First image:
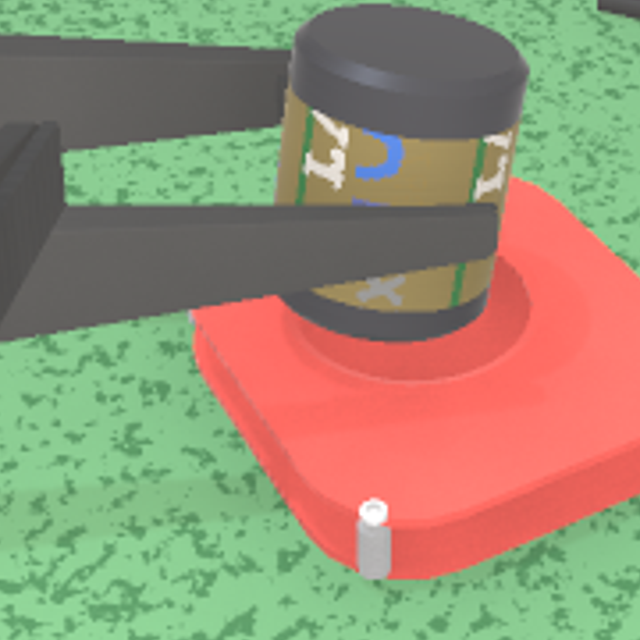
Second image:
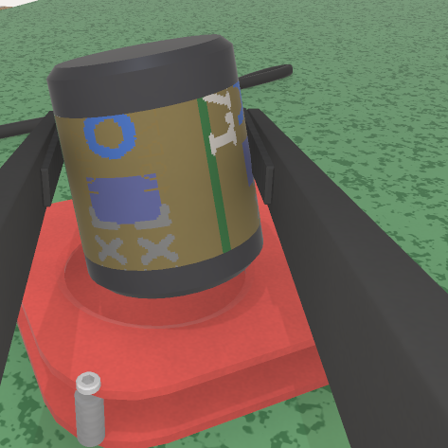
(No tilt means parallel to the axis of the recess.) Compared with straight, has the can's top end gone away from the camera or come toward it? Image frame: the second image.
Away
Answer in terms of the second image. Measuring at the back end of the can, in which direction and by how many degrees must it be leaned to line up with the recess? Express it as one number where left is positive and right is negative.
-10°
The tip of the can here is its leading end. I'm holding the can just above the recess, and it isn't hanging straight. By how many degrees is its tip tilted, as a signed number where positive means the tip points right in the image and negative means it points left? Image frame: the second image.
10°
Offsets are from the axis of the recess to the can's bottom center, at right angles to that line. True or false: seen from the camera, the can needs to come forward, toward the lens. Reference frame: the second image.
False
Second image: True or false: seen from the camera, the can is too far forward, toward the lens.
True
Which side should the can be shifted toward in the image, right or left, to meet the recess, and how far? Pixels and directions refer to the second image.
Left, 5 mm
